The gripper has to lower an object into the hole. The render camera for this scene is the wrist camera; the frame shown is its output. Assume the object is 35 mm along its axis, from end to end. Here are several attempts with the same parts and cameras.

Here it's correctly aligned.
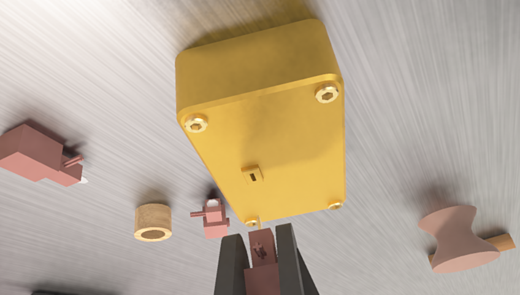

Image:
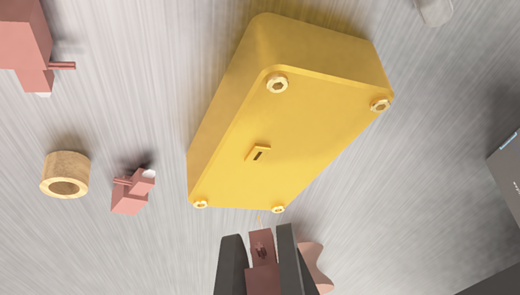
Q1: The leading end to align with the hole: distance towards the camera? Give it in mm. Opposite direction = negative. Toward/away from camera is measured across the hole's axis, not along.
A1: 1.9
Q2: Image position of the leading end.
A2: (258, 216)
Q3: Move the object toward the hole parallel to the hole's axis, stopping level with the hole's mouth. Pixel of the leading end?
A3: (250, 160)

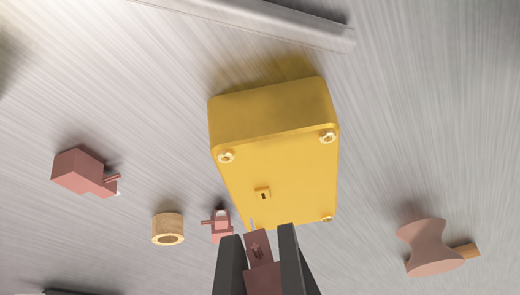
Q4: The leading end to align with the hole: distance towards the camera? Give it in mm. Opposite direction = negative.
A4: -33.2
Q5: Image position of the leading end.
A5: (251, 218)
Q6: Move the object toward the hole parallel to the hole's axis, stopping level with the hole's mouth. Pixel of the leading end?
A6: (243, 158)

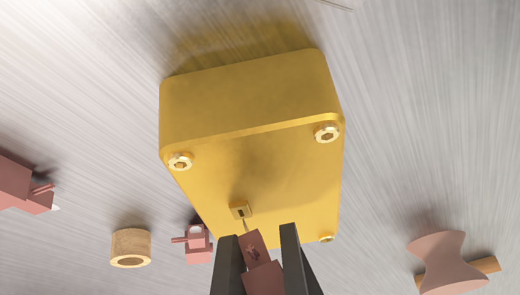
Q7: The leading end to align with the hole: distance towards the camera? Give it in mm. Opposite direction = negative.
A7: 4.2
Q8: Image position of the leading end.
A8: (243, 220)
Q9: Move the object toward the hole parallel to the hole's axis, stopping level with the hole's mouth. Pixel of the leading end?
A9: (243, 218)

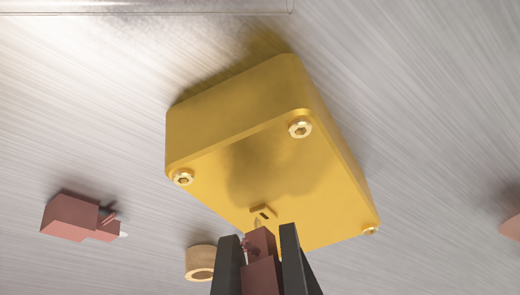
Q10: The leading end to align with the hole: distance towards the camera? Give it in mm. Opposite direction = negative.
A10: -4.7
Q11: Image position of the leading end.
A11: (257, 218)
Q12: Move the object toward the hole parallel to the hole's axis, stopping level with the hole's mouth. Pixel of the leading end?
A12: (256, 210)

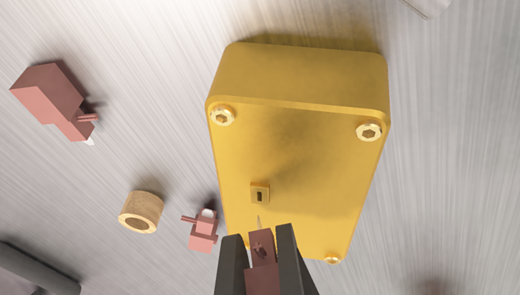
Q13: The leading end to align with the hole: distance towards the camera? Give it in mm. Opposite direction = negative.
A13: 6.6
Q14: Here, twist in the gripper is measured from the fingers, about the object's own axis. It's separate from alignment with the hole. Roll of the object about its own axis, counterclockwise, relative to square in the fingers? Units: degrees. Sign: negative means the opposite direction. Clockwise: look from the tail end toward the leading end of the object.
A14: 0
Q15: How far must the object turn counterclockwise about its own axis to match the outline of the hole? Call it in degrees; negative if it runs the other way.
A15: -10
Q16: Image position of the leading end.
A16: (258, 216)
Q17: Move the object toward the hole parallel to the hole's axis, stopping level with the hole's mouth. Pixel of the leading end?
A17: (260, 207)

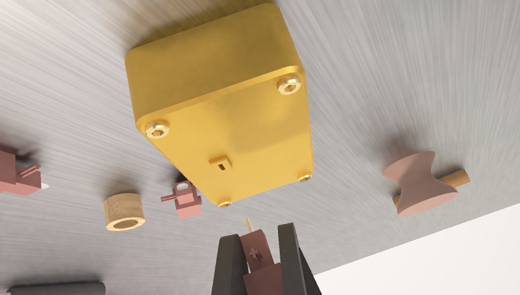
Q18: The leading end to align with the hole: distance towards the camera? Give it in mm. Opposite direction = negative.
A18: 0.9
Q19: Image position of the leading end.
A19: (247, 218)
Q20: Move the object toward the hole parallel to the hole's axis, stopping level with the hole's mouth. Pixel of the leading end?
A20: (232, 165)

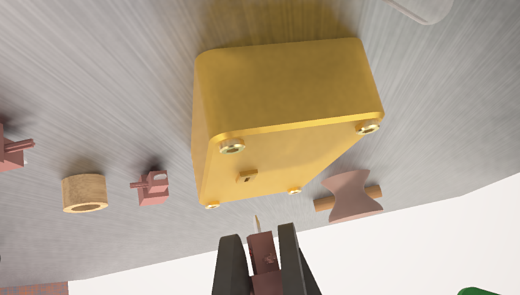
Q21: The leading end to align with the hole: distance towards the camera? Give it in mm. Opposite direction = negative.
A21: 0.0
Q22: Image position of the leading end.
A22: (254, 215)
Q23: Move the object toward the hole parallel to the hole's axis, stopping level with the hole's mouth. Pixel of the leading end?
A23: (247, 179)
